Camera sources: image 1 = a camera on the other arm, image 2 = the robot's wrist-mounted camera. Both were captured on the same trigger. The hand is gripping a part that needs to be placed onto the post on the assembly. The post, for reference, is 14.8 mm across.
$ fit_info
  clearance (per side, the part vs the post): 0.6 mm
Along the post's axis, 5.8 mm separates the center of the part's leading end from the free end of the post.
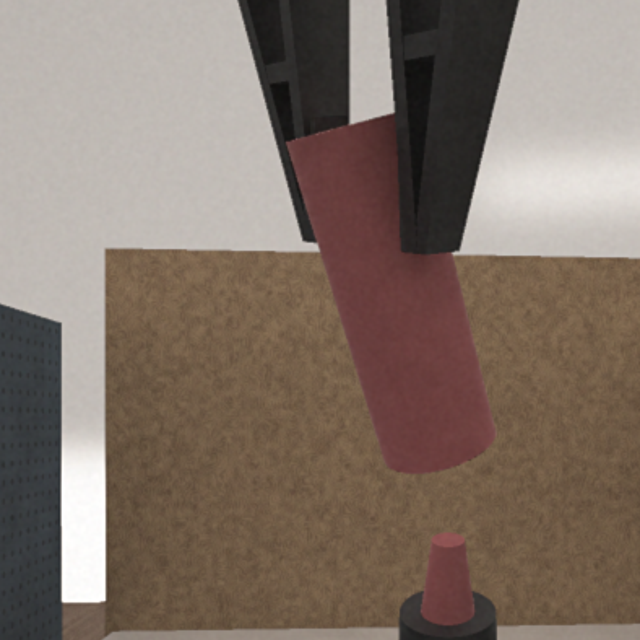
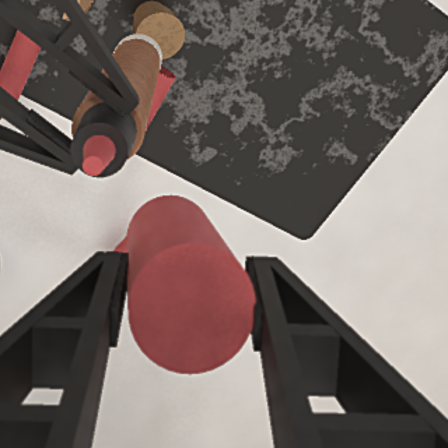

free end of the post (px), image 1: (448,539)
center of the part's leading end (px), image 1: (440,446)
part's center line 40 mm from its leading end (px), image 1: (369,188)
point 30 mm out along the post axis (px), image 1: (448,313)
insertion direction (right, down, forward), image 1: [0.00, 0.95, 0.30]
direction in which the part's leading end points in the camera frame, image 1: [0.24, 0.89, 0.38]
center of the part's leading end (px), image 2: (169,238)
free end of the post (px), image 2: (92,166)
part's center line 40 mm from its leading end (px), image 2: (186,291)
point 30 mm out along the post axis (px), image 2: (68,225)
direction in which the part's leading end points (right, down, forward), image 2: [-0.10, 0.07, 0.99]
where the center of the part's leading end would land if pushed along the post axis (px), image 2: (170,226)
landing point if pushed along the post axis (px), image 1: (440,481)
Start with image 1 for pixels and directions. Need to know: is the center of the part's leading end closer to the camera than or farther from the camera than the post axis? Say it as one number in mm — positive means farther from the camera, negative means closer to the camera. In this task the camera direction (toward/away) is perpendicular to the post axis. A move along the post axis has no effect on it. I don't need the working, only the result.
22
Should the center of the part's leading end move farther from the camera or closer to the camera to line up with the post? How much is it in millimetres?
closer, 22 mm
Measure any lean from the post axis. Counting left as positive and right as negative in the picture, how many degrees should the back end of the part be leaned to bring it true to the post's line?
-14°
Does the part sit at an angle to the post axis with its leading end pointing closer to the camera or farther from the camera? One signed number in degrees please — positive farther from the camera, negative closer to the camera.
5
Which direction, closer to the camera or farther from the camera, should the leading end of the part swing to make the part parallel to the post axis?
closer
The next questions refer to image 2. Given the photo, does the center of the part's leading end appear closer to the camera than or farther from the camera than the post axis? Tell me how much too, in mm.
farther, 10 mm
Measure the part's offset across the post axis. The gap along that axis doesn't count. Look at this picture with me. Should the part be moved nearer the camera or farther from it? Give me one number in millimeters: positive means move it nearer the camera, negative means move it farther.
+10 mm
